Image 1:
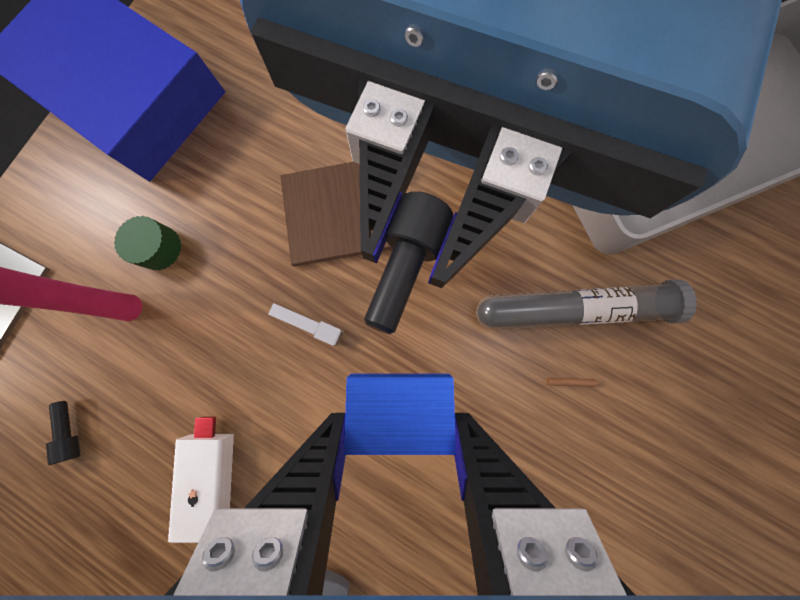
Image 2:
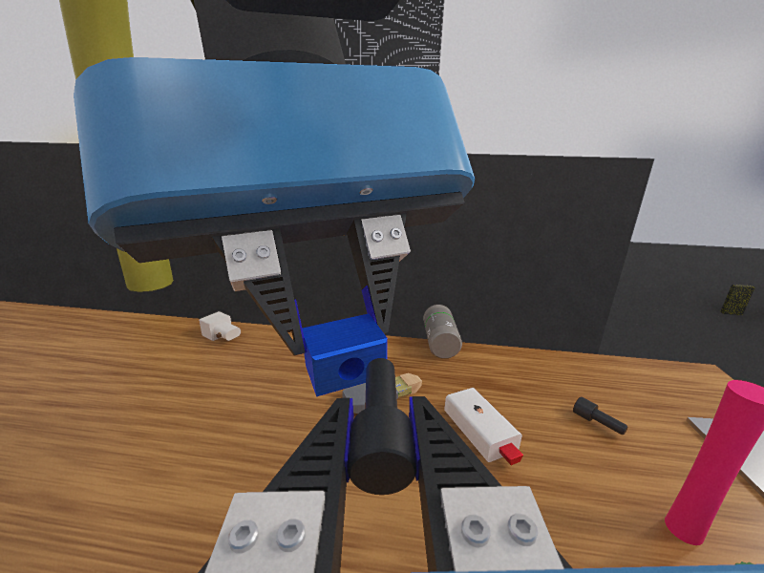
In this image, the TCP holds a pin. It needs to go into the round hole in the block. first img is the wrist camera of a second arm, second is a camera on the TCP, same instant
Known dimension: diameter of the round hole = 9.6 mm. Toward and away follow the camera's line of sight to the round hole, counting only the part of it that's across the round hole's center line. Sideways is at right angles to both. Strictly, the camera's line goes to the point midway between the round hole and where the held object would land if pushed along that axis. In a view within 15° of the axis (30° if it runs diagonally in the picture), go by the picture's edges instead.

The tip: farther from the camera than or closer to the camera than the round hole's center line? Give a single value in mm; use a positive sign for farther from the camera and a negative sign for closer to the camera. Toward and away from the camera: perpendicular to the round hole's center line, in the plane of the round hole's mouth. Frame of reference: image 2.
-4

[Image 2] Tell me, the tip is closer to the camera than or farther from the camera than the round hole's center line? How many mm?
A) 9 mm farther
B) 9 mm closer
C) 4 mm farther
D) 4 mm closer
D

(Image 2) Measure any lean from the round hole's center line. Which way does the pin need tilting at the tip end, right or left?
Left

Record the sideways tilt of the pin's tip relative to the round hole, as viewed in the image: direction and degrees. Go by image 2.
Right, 20°

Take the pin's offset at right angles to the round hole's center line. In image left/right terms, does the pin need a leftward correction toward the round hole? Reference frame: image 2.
Yes

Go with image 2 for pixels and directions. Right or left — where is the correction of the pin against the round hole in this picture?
Left

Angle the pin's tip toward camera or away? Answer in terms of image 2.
toward

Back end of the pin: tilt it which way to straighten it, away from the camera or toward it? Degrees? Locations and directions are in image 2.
Away from the camera, 9°
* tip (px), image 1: [377, 329]
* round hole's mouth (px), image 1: [401, 374]
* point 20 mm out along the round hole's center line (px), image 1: [401, 303]
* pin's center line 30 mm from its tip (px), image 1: [418, 229]
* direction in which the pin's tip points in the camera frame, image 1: [-0.37, 0.91, -0.18]
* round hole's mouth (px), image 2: [351, 369]
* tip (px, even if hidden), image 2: [380, 367]
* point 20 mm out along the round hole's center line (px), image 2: [372, 408]
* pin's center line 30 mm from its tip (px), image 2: [381, 446]
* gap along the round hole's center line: 11 mm
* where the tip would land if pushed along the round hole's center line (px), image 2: [367, 347]
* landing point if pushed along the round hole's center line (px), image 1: [377, 373]
